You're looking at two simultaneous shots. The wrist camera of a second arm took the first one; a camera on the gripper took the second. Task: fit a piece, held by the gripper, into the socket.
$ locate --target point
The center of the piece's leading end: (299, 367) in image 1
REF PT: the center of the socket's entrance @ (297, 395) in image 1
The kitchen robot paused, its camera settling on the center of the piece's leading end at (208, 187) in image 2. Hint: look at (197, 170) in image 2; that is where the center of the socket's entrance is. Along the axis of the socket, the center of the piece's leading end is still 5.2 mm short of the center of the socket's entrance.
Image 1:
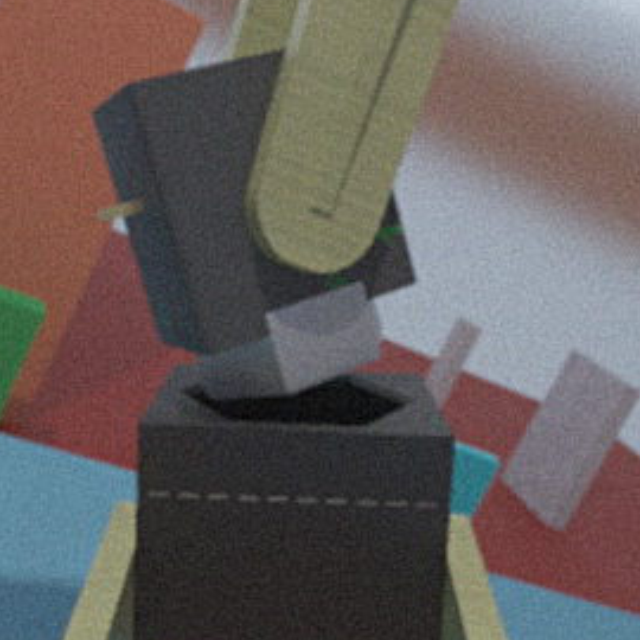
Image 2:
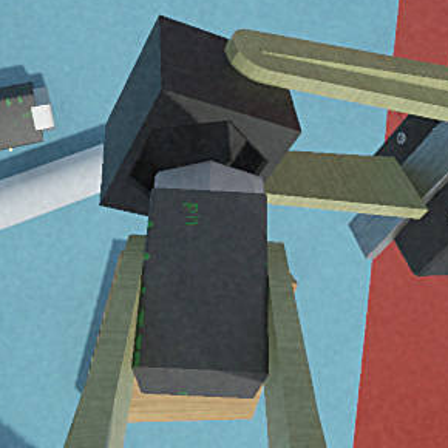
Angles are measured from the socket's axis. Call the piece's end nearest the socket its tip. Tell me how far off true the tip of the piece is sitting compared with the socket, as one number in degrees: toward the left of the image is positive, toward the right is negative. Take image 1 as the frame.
-17.9°
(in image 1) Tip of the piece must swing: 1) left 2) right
1
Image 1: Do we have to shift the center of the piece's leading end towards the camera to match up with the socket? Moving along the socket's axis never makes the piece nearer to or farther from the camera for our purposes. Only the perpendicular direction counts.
no
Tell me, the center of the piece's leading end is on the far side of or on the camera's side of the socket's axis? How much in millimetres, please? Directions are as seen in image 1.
camera's side, 2.8 mm
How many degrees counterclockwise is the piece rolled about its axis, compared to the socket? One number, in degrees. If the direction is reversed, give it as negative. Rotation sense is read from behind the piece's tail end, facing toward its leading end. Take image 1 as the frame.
23.8
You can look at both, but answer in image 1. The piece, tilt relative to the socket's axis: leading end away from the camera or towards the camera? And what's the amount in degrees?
away, 0.7°
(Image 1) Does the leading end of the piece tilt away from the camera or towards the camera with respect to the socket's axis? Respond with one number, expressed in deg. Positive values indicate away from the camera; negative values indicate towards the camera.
0.7
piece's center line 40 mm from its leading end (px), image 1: (229, 114)
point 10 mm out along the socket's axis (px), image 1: (300, 333)
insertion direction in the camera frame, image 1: [-0.05, 0.99, 0.13]
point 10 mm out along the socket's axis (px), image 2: (200, 199)
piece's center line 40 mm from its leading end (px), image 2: (200, 354)
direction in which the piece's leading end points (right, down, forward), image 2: [0.03, -0.81, 0.58]
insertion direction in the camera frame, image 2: [-0.10, -0.62, 0.78]
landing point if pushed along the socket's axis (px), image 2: (207, 172)
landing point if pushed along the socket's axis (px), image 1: (298, 400)
